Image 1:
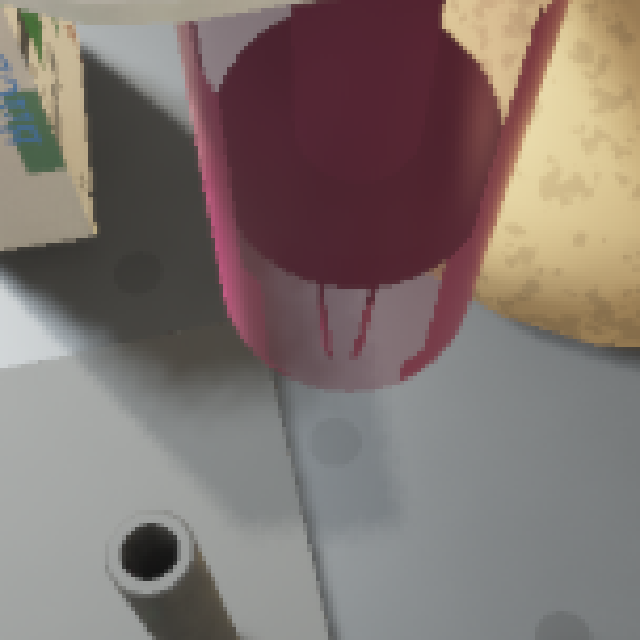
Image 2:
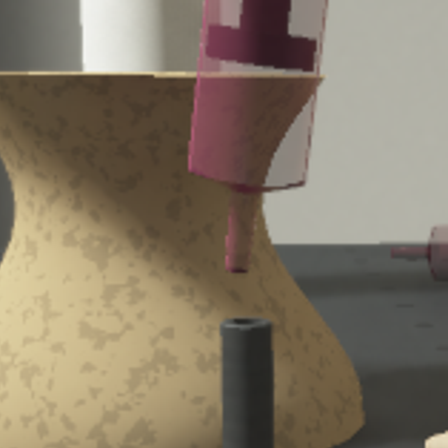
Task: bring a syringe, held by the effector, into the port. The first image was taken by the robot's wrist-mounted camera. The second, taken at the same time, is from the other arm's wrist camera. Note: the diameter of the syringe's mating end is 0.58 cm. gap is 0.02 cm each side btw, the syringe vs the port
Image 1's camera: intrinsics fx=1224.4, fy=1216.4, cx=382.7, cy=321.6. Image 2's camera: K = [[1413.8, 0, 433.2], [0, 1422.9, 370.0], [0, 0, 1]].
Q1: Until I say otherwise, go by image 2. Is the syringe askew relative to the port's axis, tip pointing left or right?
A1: Left
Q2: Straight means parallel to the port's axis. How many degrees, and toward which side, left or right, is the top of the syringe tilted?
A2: 7 degrees, right
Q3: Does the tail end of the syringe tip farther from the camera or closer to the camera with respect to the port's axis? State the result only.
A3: Closer
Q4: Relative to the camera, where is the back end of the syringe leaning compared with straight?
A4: Toward the camera
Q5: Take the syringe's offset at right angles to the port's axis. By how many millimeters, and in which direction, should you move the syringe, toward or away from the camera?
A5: 29.8 mm toward the camera
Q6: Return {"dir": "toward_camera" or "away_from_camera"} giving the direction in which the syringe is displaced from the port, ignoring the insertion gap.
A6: {"dir": "away_from_camera"}
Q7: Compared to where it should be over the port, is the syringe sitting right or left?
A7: left
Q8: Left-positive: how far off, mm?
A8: 1.7 mm
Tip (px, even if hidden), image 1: (343, 341)
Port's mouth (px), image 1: (149, 551)
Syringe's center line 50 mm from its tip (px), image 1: (359, 106)
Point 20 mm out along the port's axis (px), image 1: (112, 485)
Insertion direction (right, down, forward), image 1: [0.00, 0.47, 0.89]
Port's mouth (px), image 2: (246, 321)
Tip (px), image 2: (236, 270)
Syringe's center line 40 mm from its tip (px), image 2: (258, 70)
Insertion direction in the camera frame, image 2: [-0.01, 0.98, 0.21]
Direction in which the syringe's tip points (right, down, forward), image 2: [-0.14, 0.96, 0.24]
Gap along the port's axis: 5.0 mm
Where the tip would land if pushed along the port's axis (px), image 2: (237, 295)
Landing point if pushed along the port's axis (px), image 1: (344, 361)
